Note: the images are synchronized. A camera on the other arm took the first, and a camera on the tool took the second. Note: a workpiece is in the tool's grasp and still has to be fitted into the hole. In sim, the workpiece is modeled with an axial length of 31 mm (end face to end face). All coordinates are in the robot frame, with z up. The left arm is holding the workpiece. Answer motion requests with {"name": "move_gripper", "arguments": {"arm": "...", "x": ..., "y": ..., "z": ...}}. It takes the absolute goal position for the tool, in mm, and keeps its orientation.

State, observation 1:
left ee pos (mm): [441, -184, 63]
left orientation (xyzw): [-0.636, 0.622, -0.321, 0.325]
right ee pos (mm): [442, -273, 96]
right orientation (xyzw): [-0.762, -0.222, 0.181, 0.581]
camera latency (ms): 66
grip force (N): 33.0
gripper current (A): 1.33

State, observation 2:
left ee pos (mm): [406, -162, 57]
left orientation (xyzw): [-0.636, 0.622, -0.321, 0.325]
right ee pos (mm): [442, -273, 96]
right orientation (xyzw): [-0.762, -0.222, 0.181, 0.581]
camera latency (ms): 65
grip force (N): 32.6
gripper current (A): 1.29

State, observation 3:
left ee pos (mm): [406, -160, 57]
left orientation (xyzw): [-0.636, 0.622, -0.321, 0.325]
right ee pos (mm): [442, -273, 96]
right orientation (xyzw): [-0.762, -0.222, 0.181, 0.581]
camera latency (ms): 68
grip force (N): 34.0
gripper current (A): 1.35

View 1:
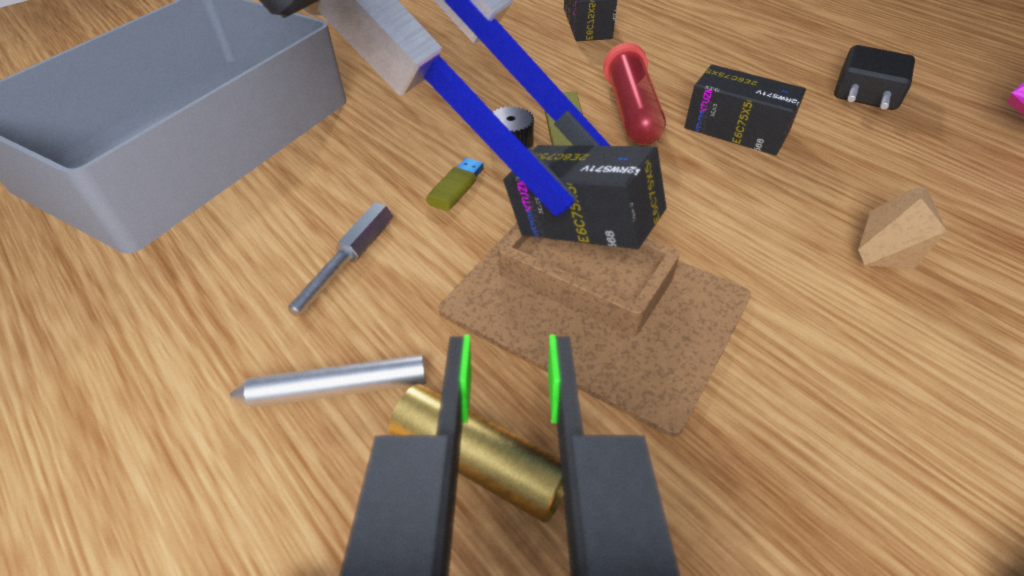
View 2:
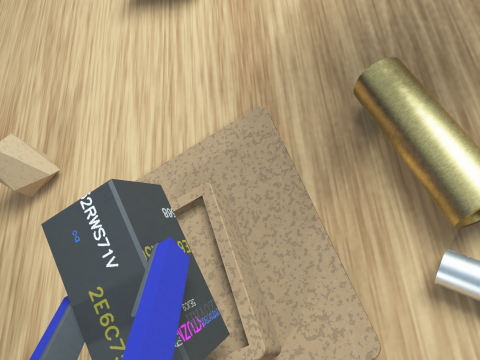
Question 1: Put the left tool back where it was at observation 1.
{"name": "move_gripper", "arguments": {"arm": "left", "x": 441, "y": -184, "z": 63}}
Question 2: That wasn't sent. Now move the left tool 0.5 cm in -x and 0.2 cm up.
{"name": "move_gripper", "arguments": {"arm": "left", "x": 401, "y": -160, "z": 59}}
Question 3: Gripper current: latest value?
1.35 A
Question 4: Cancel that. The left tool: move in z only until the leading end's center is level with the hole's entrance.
{"name": "move_gripper", "arguments": {"arm": "left", "x": 406, "y": -160, "z": 41}}
